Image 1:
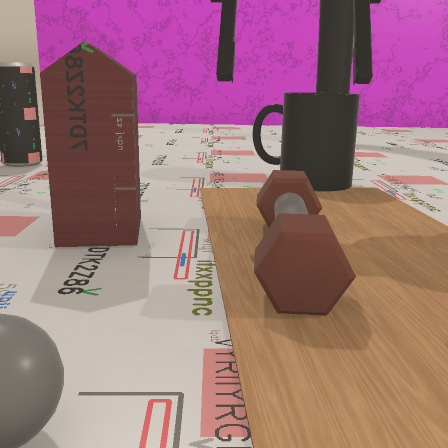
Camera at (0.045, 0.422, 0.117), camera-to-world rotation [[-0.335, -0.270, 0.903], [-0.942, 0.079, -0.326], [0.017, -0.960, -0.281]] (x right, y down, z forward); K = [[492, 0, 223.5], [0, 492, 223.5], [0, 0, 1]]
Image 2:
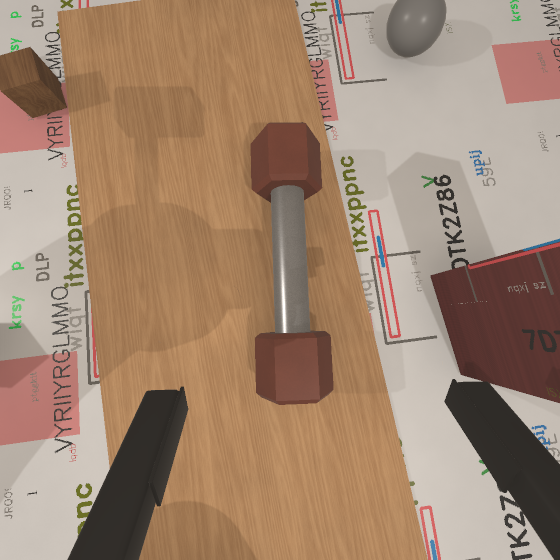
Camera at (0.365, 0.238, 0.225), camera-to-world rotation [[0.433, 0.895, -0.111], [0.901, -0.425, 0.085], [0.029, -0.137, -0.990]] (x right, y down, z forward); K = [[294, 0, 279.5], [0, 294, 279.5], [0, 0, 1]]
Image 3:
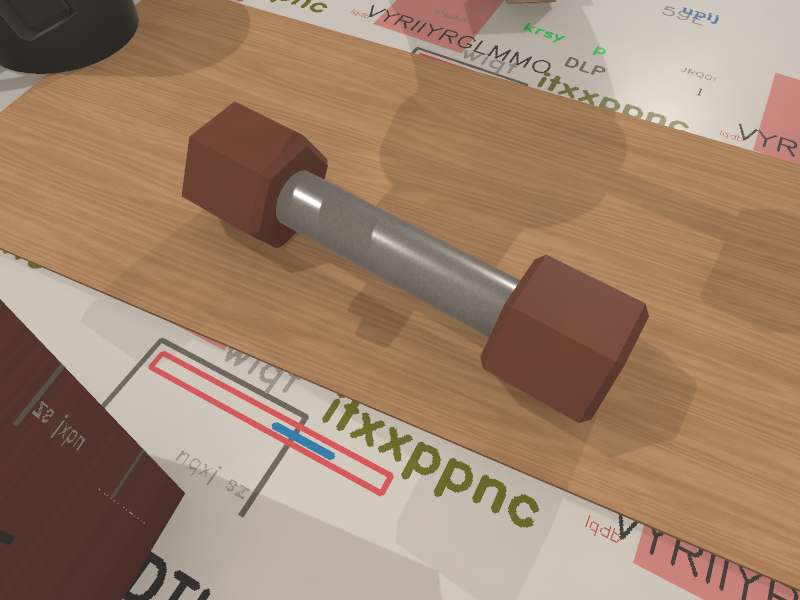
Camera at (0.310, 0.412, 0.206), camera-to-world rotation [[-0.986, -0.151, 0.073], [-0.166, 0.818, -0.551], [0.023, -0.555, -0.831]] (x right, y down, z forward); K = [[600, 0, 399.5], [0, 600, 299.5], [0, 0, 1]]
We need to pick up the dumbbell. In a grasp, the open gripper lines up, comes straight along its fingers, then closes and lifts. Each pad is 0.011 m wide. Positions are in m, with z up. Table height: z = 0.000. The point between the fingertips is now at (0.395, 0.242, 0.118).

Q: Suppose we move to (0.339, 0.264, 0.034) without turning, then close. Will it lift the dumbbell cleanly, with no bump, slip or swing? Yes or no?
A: No
